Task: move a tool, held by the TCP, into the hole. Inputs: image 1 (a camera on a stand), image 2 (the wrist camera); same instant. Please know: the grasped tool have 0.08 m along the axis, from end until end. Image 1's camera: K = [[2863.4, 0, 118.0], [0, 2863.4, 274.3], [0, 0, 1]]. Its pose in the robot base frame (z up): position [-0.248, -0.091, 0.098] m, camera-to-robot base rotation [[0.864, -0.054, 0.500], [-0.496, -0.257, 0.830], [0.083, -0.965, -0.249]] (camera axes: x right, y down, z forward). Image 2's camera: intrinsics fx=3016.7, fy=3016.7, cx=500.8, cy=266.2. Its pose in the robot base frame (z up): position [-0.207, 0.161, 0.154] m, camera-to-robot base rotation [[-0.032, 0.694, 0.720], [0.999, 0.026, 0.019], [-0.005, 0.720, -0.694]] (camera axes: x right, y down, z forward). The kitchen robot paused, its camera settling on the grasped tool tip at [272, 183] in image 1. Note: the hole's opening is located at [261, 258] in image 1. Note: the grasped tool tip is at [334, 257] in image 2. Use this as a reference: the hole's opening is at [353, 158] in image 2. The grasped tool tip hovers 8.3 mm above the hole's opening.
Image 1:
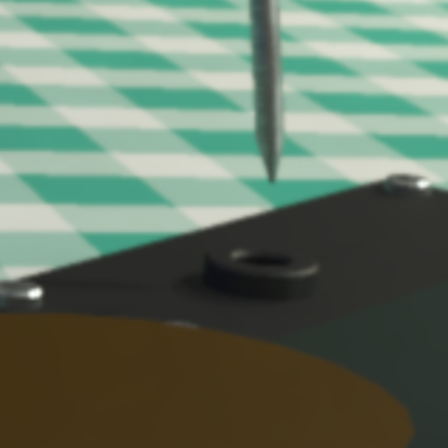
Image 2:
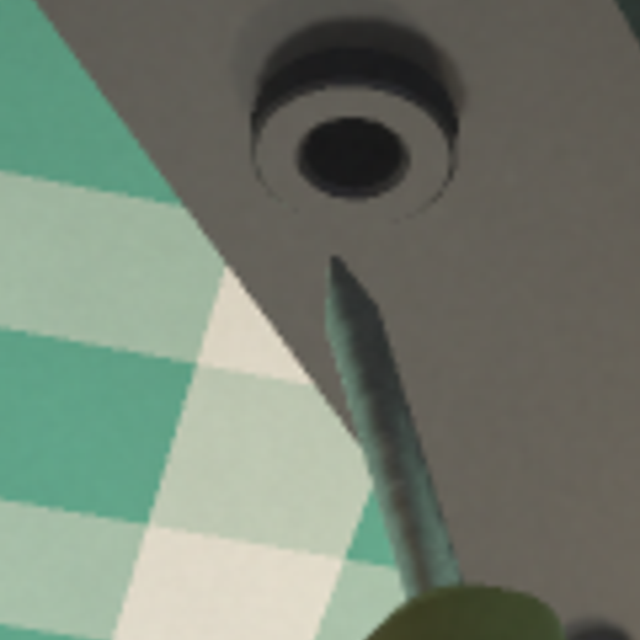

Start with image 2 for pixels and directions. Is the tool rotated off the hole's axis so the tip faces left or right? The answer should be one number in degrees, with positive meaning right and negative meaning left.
-15
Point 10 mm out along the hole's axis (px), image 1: [270, 166]
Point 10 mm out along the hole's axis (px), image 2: [346, 280]
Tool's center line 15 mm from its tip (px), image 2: [392, 451]
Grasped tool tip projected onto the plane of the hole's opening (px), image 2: [340, 157]
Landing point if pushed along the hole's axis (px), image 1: [264, 259]
